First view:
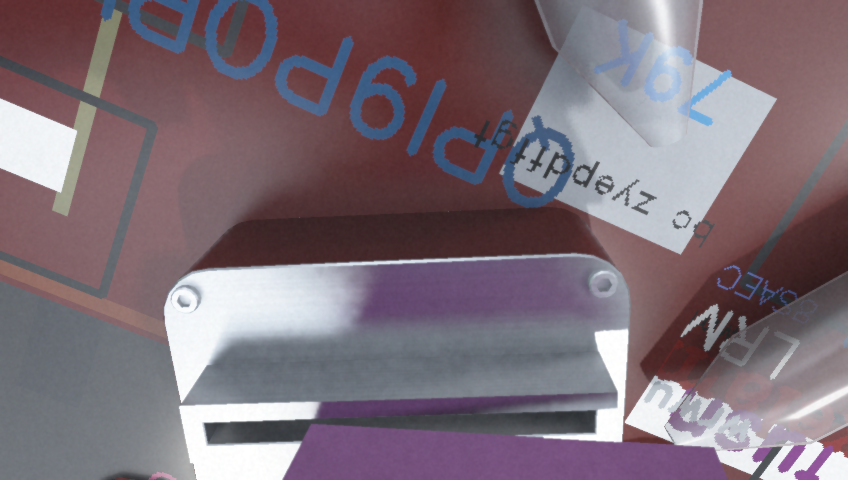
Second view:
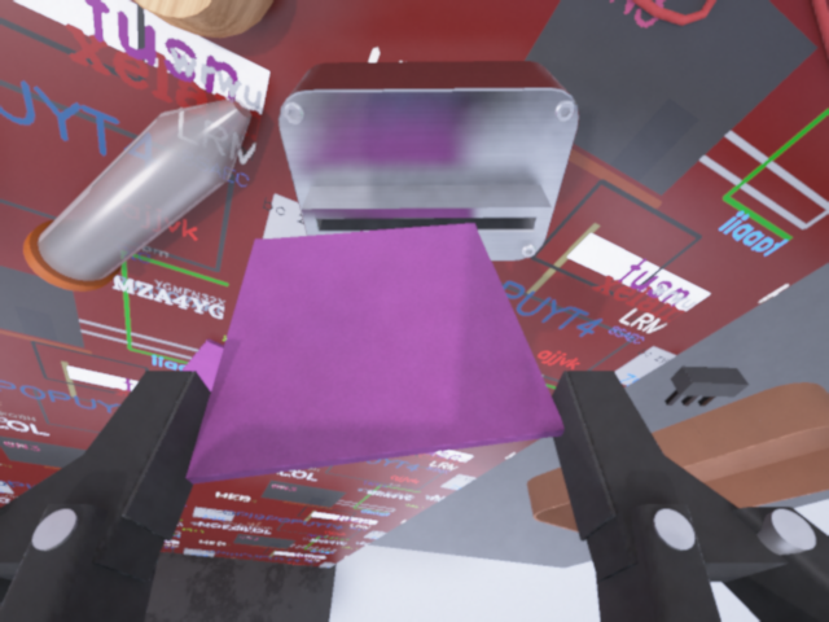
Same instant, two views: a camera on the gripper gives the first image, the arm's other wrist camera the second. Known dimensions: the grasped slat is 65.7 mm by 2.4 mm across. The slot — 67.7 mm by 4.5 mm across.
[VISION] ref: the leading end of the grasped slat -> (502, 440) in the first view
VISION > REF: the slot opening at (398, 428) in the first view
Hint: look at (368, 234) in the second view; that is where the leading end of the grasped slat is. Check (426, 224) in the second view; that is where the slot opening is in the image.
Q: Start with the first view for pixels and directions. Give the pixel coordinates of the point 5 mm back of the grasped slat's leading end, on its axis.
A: (501, 459)
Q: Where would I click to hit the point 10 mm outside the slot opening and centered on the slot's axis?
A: (394, 466)
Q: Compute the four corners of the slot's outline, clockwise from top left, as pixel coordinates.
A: (203, 423), (596, 411), (595, 433), (207, 445)
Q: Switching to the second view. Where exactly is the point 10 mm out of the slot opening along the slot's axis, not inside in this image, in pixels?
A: (426, 244)
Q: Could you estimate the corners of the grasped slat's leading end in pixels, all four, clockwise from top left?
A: (256, 238), (473, 222), (472, 229), (259, 245)
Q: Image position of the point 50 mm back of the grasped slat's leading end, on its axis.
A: (378, 369)
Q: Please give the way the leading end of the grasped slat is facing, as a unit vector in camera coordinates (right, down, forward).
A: [-0.13, -0.70, 0.70]
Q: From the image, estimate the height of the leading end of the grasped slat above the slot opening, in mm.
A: 4 mm
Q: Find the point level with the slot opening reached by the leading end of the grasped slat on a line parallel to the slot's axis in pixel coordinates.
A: (369, 225)
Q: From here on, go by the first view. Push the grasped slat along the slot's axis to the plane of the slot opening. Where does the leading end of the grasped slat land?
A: (500, 424)
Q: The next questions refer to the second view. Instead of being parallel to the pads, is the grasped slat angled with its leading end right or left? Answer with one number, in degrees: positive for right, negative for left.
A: -7
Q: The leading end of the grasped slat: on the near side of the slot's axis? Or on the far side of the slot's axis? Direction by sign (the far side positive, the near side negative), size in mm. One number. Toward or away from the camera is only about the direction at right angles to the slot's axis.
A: 2
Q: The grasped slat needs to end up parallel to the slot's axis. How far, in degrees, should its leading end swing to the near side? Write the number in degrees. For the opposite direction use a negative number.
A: 1
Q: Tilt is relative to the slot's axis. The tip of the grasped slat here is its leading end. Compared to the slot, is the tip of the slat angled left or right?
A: Left.
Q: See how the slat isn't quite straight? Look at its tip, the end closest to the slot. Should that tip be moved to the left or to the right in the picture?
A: Right
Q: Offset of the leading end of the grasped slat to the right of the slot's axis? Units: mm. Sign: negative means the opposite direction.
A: -18
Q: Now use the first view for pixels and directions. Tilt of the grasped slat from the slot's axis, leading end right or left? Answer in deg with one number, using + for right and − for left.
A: 7
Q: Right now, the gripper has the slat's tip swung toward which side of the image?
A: Right
